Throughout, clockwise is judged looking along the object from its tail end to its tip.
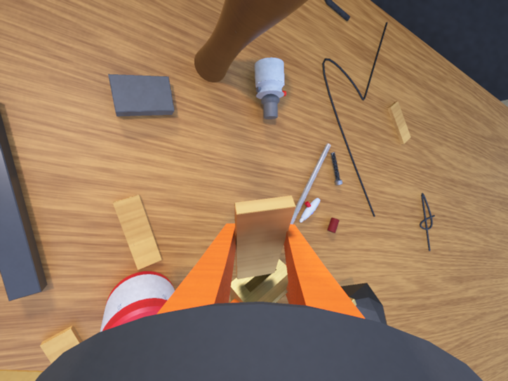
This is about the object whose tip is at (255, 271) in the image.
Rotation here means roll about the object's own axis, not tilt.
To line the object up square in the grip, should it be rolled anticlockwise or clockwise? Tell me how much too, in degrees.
12.3° clockwise
